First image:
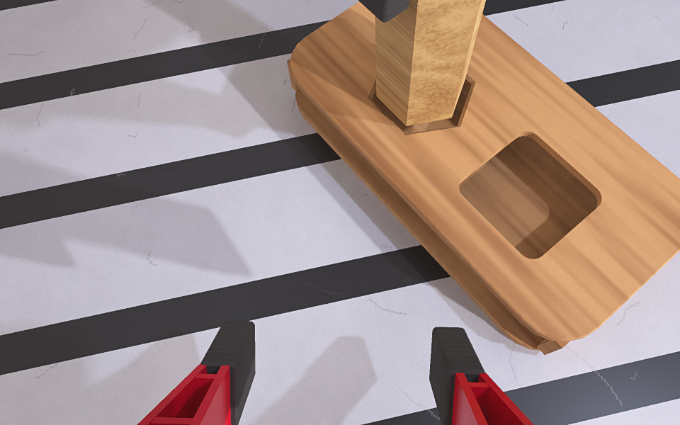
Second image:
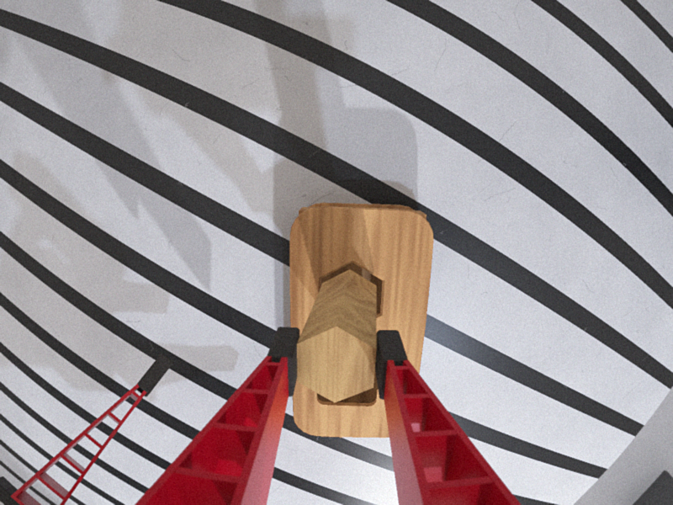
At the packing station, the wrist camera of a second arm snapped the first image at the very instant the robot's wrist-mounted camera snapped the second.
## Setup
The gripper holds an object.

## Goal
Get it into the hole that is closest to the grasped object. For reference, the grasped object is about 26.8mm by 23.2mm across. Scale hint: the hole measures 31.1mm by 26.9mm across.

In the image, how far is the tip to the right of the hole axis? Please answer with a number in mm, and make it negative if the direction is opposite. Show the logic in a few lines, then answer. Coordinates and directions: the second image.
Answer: Tip at (348, 298), hole at (351, 296)
Gap along the axis ≈ 2.0 mm
Pushed straight in, it lands at (348, 297)
Its miss has a component of 2.2 px left
Scale that way ≈ 2.26 px/mm
Offset = 2.2 / 2.26 = 1.0 mm
Final answer: -1.0
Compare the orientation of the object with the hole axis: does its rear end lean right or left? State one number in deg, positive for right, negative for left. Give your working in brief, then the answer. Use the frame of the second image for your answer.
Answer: Tip at (348, 298)
50 mm back along its center line: (338, 354)
If it were straight, that would be at (348, 353)
The difference has a component of 10.1 px left
At about 3.19 px/mm, that's 10.1 / 3.19 = 3.2 mm
Its rear end leans asin(3.2 / 50) = 4° that way, so its tip points right
Final answer: -4
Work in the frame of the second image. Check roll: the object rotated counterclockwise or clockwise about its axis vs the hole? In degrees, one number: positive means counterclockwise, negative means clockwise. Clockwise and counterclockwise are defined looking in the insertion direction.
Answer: 0
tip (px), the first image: (420, 88)
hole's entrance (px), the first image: (421, 90)
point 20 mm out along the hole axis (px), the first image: (430, 46)
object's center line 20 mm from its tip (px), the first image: (425, 46)
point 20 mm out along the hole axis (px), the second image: (351, 314)
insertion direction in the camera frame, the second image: [0.04, -0.22, 0.97]
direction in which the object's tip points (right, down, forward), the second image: [0.10, -0.23, 0.97]
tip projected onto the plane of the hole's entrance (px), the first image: (419, 92)
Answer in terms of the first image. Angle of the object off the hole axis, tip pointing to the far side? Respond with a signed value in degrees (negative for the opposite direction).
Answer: +3
